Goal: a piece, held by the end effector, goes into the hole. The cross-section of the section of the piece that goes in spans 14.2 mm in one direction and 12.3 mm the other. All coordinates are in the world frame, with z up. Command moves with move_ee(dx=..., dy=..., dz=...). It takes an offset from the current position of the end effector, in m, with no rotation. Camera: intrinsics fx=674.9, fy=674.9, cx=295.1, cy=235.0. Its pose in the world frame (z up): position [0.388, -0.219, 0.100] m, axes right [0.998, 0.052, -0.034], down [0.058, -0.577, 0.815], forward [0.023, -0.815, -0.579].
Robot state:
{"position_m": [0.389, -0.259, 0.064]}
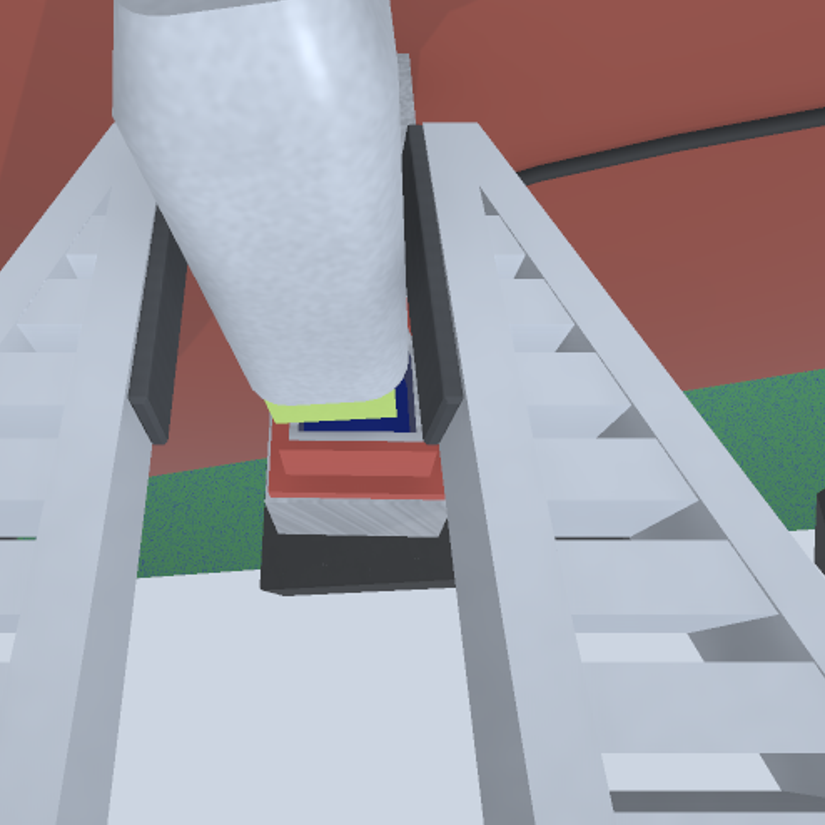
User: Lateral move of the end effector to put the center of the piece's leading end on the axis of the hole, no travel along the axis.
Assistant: move_ee(dx=0.002, dy=0.000, dz=-0.001)
